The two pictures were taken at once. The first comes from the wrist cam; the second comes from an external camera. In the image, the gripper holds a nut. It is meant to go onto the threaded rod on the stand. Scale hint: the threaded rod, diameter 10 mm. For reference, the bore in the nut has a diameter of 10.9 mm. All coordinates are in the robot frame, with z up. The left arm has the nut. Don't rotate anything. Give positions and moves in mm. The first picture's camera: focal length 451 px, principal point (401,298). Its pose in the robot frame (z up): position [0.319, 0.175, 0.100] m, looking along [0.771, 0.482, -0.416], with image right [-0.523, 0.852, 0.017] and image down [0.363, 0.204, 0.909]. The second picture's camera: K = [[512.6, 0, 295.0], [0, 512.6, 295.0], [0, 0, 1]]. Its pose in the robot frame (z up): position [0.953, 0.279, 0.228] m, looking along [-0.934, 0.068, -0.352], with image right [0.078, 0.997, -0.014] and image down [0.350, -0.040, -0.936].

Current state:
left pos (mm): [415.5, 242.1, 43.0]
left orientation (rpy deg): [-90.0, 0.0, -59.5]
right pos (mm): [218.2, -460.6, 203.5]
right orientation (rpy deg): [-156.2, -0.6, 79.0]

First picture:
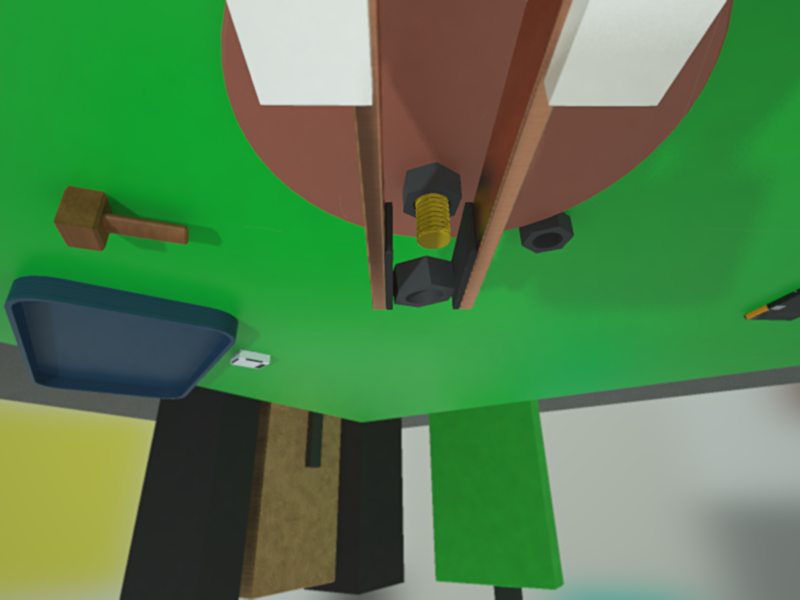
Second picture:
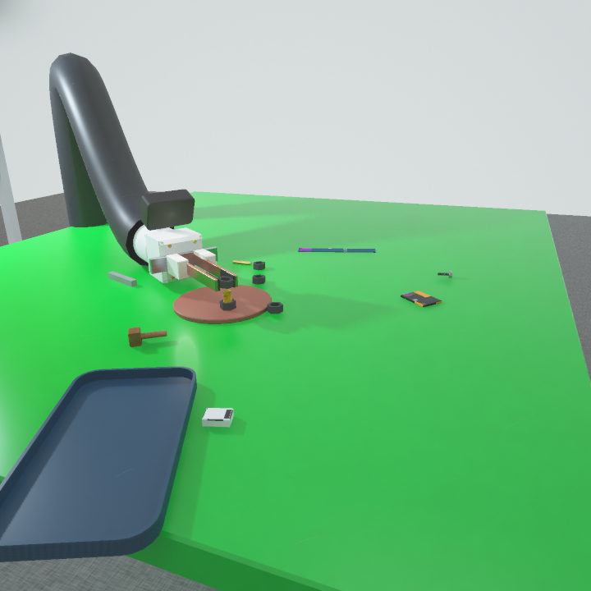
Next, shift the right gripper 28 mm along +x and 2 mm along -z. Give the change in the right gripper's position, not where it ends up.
[28.0, 0.0, -2.0]
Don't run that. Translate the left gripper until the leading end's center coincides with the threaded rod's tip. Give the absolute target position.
[410.6, 243.7, 35.8]
